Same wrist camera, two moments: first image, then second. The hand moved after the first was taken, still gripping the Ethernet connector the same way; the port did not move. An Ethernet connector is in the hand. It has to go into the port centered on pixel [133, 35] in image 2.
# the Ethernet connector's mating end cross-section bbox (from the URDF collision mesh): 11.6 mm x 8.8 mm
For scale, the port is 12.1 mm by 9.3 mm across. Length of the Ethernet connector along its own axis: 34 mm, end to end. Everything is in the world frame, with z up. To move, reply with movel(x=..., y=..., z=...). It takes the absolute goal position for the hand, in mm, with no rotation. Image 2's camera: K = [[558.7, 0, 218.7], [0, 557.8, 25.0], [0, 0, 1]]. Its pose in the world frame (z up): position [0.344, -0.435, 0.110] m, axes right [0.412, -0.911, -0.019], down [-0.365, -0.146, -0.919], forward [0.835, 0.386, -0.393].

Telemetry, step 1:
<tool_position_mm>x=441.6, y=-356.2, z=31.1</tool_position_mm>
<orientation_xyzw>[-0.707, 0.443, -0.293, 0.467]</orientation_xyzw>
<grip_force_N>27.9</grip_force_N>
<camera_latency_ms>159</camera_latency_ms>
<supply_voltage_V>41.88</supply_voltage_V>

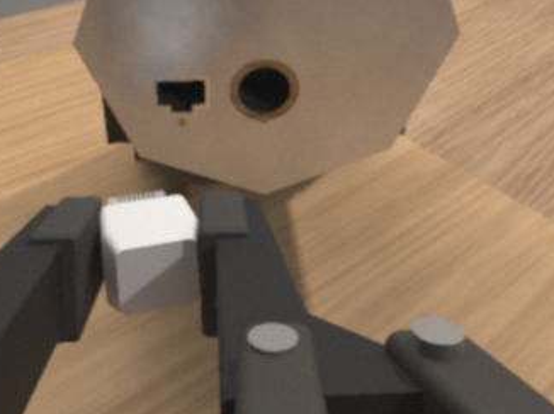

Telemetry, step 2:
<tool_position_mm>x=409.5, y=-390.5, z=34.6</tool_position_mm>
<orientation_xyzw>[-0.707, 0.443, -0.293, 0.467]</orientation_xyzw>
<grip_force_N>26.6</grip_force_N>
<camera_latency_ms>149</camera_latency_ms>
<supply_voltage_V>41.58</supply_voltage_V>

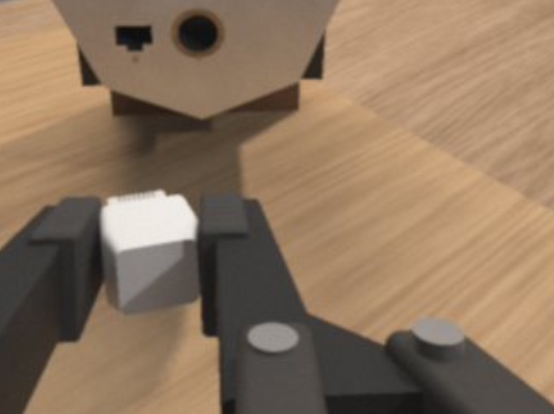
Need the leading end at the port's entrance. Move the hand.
movel(x=469.9, y=-352.3, z=43.5)

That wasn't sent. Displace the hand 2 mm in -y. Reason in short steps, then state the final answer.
Now at x=409.5, y=-390.5, z=34.6
Move by x=0.0, y=-2.0, z=0.0
x: 409.5 + 0.0 = 409.5
y: -390.5 - 2.0 = -392.5
z: 34.6 + 0.0 = 34.6
=> movel(x=409.5, y=-392.5, z=34.6)
